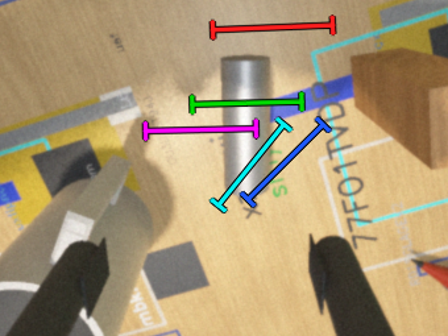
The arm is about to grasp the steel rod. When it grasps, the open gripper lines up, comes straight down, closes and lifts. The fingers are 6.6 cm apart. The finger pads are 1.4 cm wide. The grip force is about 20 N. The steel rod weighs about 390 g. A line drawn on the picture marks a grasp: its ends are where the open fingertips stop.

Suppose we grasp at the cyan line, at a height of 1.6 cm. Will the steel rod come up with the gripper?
No.
